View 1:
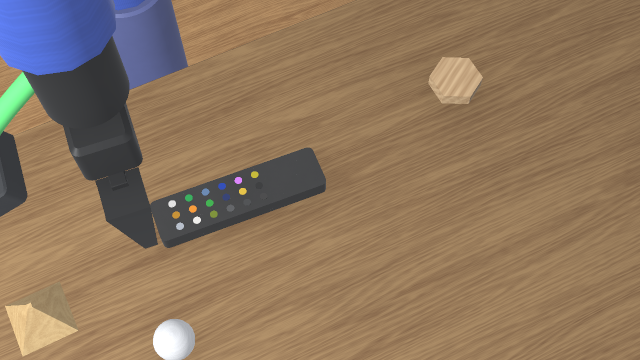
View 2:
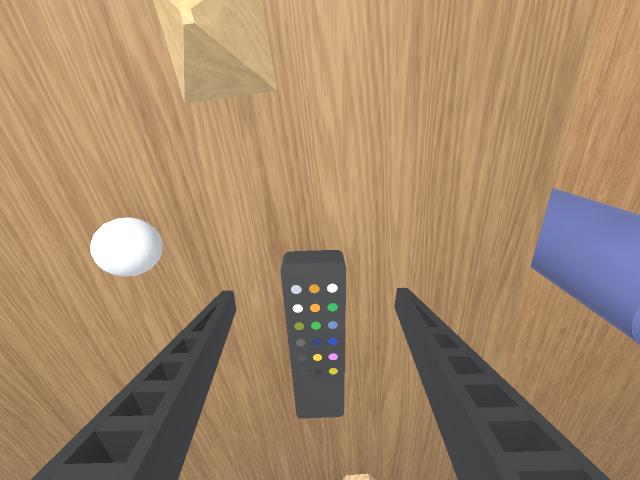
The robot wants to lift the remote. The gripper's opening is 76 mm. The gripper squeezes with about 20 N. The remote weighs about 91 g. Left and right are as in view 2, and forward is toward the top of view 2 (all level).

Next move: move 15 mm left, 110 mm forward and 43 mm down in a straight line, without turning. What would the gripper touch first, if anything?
The pyramid
